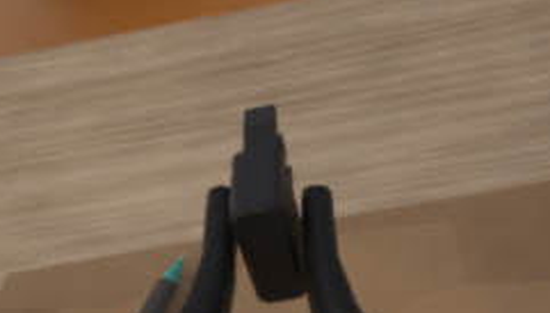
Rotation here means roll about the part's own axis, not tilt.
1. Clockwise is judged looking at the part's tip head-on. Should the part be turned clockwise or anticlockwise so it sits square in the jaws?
Anticlockwise
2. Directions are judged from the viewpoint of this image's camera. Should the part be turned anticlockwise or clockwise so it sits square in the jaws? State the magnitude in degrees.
Clockwise, 13°
